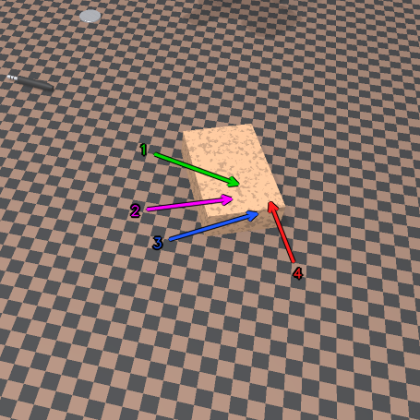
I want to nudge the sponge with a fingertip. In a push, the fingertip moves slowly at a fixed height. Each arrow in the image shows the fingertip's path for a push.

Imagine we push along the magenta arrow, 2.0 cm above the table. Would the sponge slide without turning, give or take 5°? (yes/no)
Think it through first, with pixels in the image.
The push goes from (147, 209) to (230, 199).
In the image, it goes mostly right.
The center of mass is at (229, 177). Projected to the push's height, it's at (230, 172).
The push's line passes below the center of mass.
Pushing right, below the center of mass, turns it counterclockwise.
Answer: no
